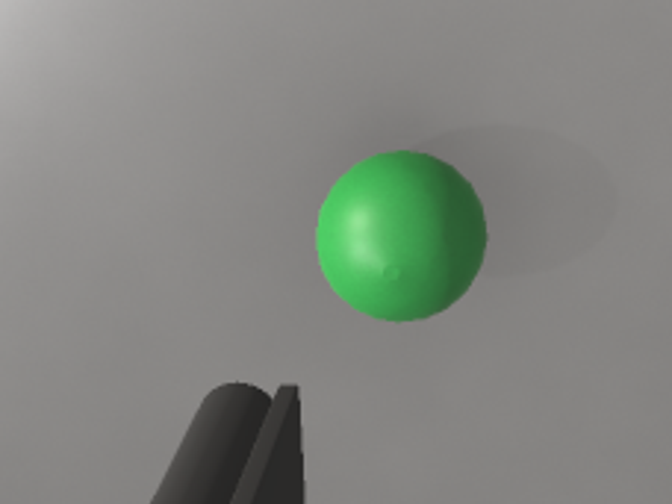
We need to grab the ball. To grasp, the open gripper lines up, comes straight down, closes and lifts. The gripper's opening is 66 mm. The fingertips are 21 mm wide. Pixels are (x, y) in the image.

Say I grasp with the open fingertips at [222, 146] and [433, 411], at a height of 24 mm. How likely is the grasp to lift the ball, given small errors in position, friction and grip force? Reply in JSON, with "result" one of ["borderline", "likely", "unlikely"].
{"result": "borderline"}
